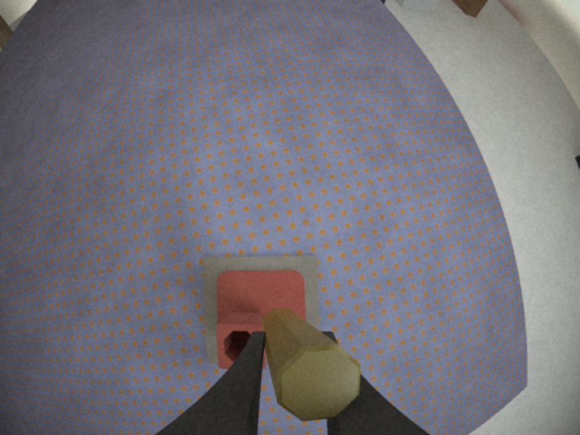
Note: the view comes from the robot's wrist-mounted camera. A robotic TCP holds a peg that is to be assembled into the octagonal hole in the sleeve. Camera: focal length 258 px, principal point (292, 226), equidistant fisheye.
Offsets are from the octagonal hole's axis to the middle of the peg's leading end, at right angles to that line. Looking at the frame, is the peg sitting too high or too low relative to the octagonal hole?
Too high
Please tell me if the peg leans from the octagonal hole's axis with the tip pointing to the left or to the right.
Left
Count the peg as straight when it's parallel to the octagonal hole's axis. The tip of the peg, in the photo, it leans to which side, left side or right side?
left
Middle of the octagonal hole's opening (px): (240, 347)
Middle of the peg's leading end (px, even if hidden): (279, 325)
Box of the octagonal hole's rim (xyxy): [223, 331, 258, 363]
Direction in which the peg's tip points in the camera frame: [-0.16, 0.20, 0.97]
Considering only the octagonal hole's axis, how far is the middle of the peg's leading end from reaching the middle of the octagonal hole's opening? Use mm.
Hard to tell at this size: about 6 to 26 mm. A closer look would help.
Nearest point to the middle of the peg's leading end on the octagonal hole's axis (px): (238, 353)
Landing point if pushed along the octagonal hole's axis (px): (279, 321)
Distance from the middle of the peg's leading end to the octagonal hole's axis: 32.5 mm
